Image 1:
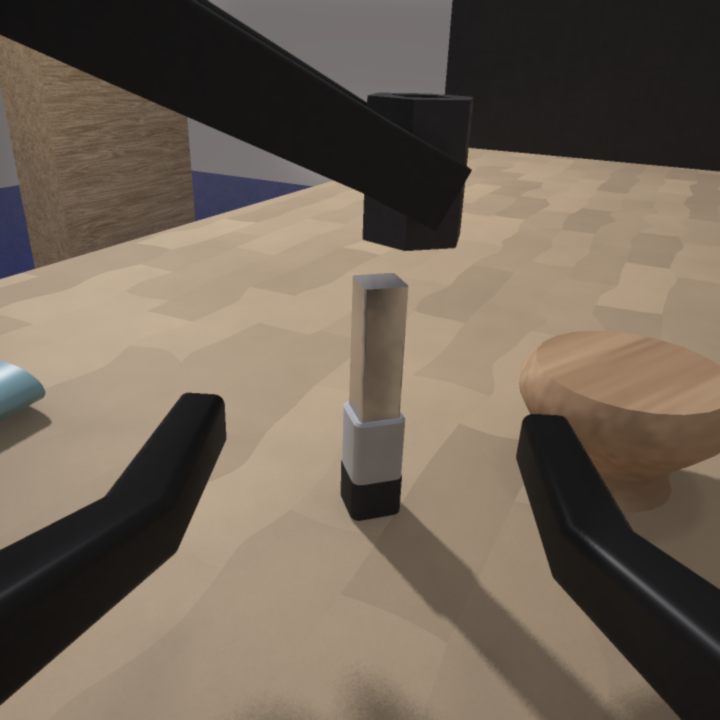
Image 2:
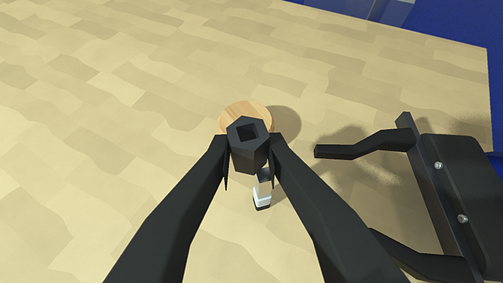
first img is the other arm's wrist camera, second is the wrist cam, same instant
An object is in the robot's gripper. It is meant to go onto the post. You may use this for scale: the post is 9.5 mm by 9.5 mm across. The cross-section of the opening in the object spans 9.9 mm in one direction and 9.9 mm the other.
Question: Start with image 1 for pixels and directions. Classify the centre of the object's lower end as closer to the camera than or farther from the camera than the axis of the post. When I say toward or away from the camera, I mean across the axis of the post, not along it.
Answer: Farther
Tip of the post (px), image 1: [380, 280]
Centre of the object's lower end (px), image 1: [412, 237]
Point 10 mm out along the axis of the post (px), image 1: [382, 233]
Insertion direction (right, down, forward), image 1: [-0.03, 0.90, 0.43]
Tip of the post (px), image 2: [264, 174]
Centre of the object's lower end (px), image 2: [248, 159]
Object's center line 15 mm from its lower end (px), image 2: [248, 146]
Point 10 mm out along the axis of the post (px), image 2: [265, 167]
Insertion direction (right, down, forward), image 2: [0.02, 0.54, 0.84]
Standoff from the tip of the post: 6.7 mm
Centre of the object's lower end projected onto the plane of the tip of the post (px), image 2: [248, 164]
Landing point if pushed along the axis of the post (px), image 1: [410, 267]
